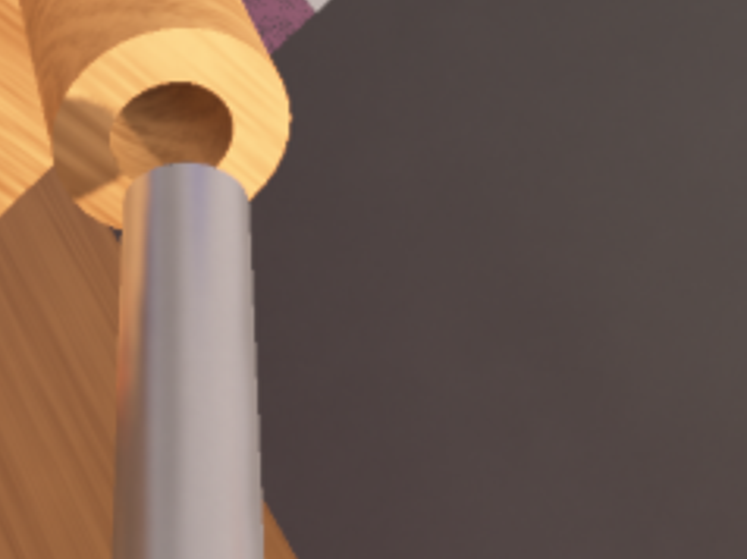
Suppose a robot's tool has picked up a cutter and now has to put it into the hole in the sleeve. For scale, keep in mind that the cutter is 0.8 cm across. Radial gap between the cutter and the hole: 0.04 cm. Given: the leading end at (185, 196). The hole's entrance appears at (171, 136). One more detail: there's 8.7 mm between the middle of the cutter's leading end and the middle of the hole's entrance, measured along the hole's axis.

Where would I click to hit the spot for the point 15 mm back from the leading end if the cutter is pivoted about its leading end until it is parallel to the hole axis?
(239, 351)
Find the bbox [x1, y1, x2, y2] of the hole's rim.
[110, 81, 233, 189]
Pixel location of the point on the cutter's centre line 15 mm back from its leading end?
(186, 395)
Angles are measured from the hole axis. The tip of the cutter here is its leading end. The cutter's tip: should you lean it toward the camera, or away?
away
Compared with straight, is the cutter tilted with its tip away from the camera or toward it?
It's tilted with its tip toward the camera.
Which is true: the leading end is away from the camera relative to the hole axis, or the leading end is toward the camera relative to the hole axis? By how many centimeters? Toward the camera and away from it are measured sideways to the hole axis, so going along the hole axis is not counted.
Toward, 0.13 cm
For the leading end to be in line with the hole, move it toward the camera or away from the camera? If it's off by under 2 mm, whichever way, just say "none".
none
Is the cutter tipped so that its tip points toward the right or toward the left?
Its tip points toward the right.
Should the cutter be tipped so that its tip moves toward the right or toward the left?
Its tip should move toward the left.
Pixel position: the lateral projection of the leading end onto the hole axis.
(197, 209)
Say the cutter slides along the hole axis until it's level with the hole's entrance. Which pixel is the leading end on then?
(160, 123)
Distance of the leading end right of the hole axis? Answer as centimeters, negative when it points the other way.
-0.04
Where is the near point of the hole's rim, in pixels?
(154, 85)
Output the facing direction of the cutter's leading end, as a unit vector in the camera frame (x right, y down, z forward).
[0.03, -0.80, 0.61]
